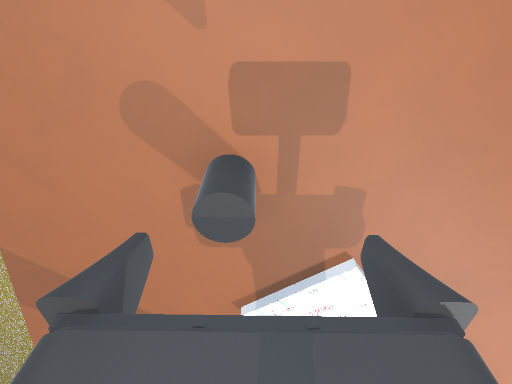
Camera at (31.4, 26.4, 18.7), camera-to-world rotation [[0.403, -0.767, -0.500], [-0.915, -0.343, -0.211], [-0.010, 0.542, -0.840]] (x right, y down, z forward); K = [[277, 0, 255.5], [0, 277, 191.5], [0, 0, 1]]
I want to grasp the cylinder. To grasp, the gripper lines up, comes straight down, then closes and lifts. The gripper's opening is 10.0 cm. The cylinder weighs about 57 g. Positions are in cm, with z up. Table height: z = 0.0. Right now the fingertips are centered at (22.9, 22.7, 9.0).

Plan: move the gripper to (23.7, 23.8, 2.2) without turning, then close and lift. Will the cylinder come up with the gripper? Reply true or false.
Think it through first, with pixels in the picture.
Open fingertips: (172, 158) and (324, 160)
Their height above the table: 2.2 cm
Way in: clear.
The fingers overlap it by 3.0 cm from their tips.
They only catch its edge, so the first finger pushes it aside.
Answer: false
